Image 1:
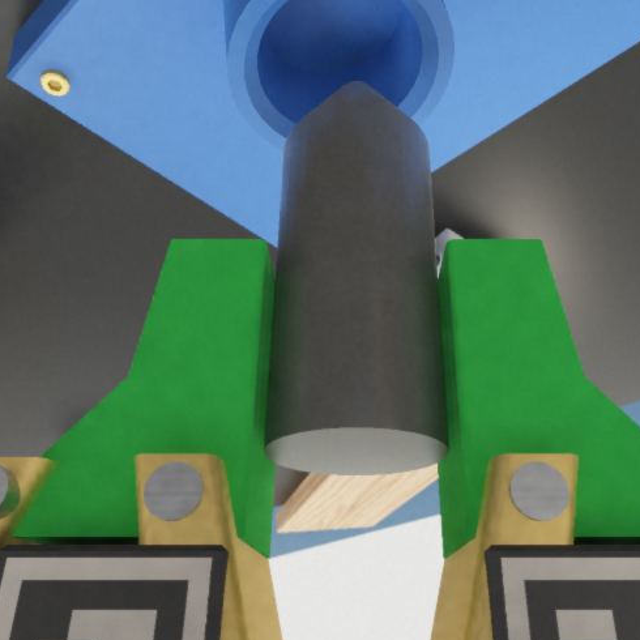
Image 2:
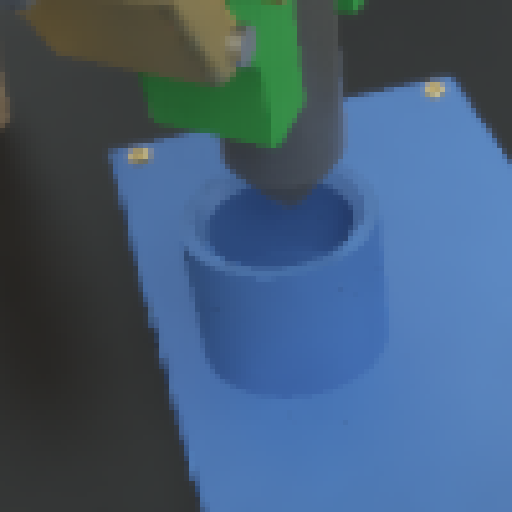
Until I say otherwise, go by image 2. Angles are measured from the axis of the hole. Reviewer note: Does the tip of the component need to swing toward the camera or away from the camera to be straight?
The tip needs to swing 9.5° toward the camera.
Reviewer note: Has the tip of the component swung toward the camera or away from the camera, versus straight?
The tip has swung 9.5° away from the camera.
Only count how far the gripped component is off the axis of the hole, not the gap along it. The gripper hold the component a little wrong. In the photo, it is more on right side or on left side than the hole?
Right side
